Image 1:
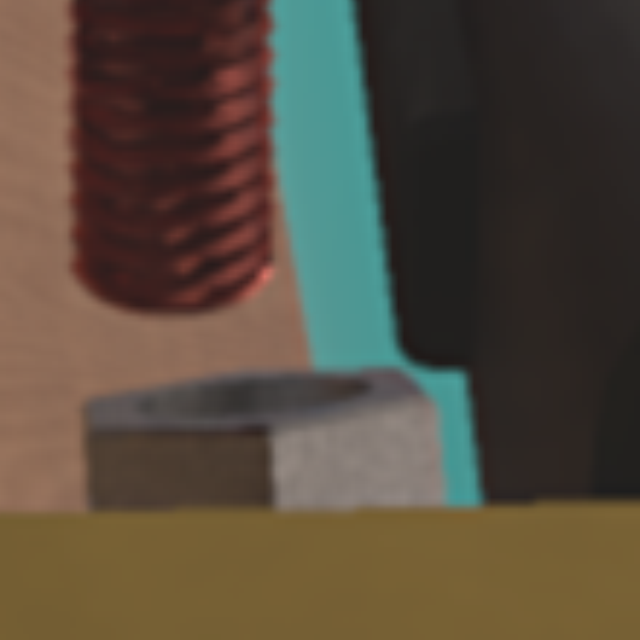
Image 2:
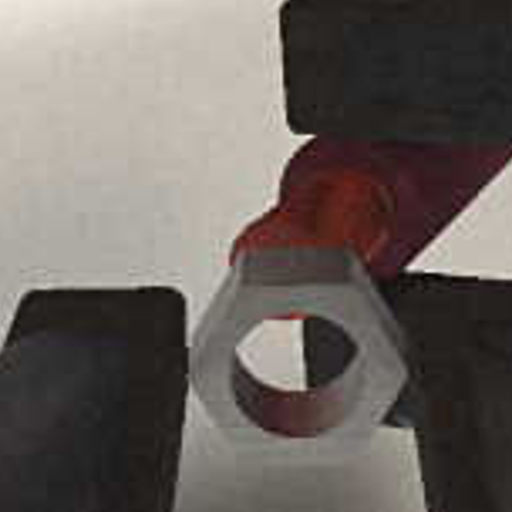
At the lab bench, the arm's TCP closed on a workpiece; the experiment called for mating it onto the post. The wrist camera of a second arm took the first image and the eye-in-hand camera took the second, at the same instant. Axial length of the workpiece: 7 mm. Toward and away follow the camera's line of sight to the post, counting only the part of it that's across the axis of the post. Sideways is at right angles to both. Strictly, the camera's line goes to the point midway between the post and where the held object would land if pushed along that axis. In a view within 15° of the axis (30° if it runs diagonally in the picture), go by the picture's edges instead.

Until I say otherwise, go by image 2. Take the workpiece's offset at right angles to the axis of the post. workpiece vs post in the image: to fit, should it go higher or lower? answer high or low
high
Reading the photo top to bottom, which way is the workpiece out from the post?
Toward the bottom
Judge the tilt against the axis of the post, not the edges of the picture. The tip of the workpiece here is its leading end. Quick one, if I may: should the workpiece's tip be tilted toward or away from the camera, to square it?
Toward
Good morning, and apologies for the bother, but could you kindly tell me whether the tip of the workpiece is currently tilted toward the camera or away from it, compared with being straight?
Away
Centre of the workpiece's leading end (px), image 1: [252, 396]
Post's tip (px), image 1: [173, 268]
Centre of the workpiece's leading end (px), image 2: [297, 332]
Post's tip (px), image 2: [275, 272]
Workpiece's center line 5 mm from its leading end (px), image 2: [297, 364]
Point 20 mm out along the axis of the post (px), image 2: [145, 381]
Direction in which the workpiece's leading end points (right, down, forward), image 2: [-0.03, -0.23, 0.97]
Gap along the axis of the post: 4 mm
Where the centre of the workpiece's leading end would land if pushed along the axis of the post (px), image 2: [316, 314]
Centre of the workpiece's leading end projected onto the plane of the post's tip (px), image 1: [252, 307]
